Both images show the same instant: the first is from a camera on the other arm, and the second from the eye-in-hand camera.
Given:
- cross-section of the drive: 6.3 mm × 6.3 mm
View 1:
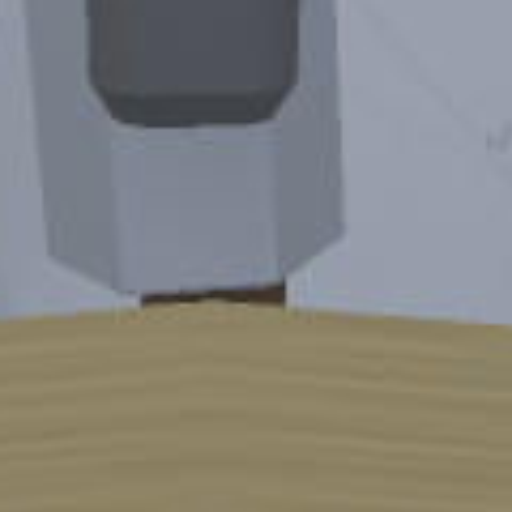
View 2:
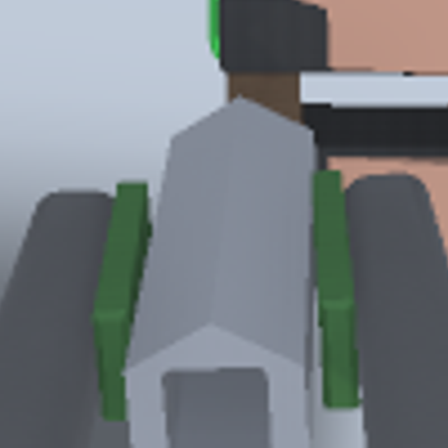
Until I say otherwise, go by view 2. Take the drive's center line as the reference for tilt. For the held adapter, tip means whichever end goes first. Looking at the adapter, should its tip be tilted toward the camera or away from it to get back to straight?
away
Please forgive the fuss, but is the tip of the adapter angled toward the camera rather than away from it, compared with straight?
Yes
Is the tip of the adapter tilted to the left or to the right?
The tip is tilted to the right.
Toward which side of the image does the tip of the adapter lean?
Right
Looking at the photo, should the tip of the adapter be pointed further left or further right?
It should be pointed further left.
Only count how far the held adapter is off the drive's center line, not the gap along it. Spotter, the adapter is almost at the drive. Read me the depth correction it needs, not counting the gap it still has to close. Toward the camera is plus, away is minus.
+0.8 mm
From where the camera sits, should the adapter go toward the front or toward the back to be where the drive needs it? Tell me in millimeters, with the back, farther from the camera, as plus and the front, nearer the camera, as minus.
-0.8 mm
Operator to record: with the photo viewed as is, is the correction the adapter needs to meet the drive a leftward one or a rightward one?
Rightward
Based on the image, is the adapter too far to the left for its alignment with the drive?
Yes
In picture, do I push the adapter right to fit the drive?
Yes
